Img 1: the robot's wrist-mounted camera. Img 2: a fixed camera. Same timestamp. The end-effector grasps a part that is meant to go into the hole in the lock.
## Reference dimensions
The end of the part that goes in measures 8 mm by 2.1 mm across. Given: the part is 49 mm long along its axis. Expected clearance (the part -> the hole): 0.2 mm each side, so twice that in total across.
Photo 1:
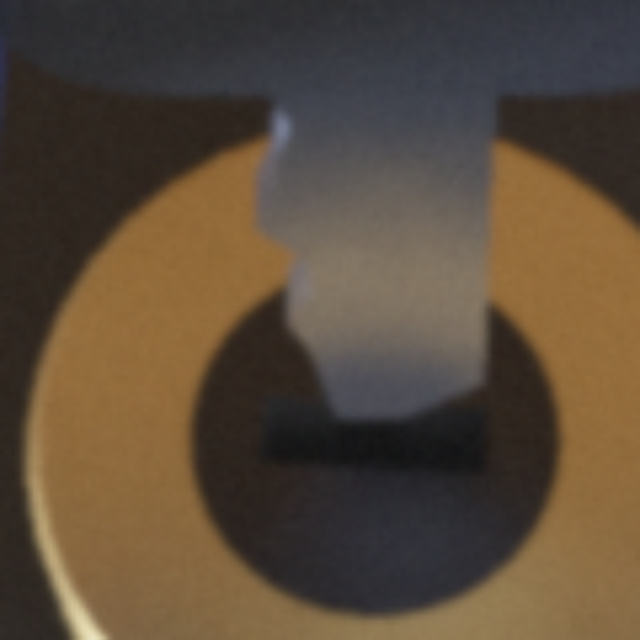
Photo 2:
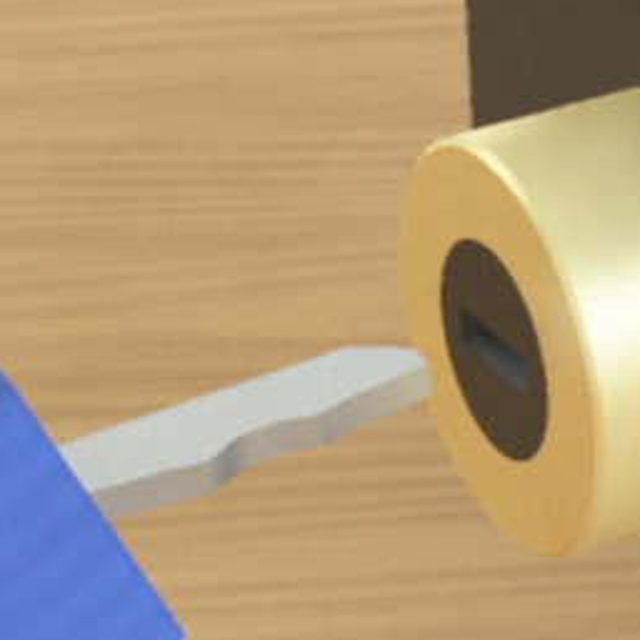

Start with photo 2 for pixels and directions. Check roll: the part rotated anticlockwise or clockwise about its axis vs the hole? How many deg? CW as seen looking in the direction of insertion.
anticlockwise, 4°
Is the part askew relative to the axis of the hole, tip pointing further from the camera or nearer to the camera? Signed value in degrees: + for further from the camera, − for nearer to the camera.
-4
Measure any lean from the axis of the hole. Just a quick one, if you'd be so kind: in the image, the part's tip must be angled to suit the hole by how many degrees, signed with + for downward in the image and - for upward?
+3°
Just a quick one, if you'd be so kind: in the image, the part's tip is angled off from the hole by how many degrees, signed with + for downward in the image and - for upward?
-3°
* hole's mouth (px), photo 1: (374, 435)
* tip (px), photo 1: (370, 390)
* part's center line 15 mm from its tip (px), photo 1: (368, 202)
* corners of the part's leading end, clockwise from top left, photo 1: (337, 363), (403, 363), (403, 417), (337, 417)
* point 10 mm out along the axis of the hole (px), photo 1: (361, 340)
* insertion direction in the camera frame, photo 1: [0.11, 0.52, 0.85]
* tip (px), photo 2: (422, 371)
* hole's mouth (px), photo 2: (493, 350)
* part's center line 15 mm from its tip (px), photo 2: (190, 451)
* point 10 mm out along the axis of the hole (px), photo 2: (344, 394)
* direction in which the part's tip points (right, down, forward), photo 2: [0.87, -0.28, 0.41]
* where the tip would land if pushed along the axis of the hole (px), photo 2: (493, 350)
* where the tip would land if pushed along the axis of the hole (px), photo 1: (376, 434)
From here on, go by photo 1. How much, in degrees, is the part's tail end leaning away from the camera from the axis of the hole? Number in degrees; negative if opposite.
4
